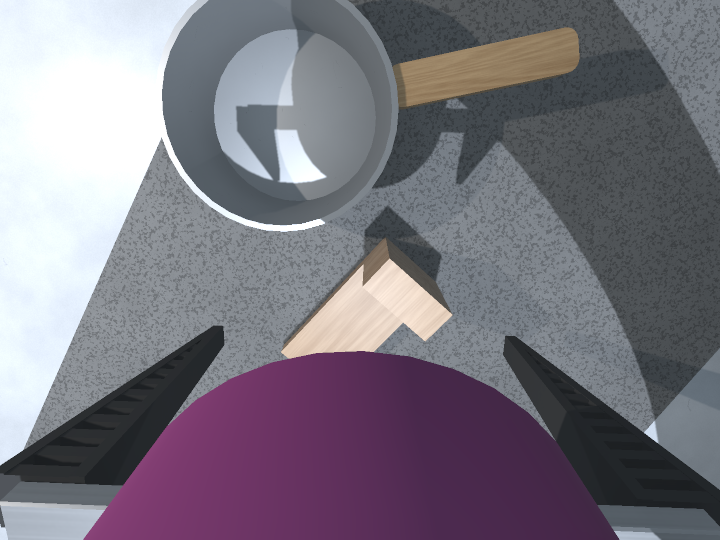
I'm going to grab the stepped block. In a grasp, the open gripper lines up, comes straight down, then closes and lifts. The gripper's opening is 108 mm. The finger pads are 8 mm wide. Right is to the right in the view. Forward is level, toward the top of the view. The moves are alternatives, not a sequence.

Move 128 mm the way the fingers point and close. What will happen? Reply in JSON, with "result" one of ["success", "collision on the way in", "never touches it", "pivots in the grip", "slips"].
{"result": "slips"}

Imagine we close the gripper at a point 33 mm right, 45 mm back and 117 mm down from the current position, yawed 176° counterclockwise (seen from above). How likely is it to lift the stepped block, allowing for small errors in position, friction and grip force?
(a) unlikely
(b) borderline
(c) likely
a

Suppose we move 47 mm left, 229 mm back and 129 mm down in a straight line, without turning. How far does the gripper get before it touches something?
All the way

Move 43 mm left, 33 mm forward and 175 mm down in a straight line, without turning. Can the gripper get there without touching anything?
No
